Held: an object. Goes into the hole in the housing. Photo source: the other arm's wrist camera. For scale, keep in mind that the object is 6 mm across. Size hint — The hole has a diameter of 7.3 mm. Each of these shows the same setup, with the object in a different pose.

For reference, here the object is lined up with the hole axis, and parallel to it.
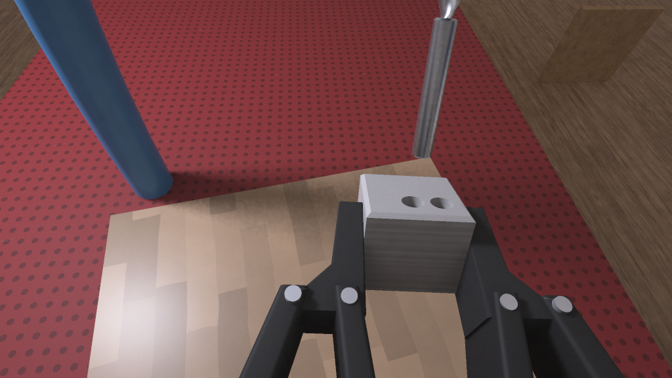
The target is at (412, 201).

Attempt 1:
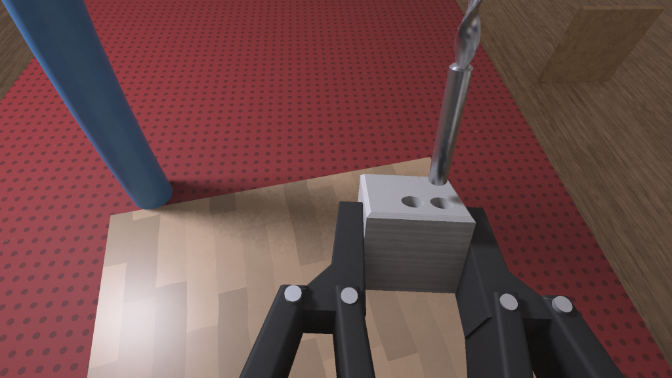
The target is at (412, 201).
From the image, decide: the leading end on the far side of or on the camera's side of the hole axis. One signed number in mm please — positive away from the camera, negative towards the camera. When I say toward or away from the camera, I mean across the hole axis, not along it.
5
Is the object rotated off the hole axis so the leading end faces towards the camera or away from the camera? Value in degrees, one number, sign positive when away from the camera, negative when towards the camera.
11.2
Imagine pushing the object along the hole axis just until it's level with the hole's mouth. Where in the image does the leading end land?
(433, 197)

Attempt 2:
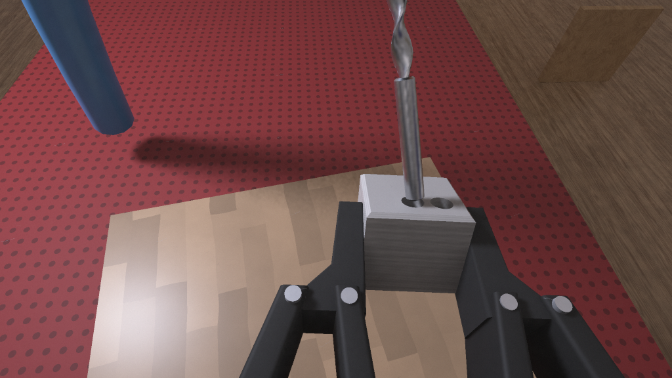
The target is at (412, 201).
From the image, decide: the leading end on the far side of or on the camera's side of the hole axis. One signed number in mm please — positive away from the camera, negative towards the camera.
0
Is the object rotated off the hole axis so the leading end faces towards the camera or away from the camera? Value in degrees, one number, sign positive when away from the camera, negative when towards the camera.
-3.6
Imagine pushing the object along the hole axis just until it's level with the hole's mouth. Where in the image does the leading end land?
(414, 202)
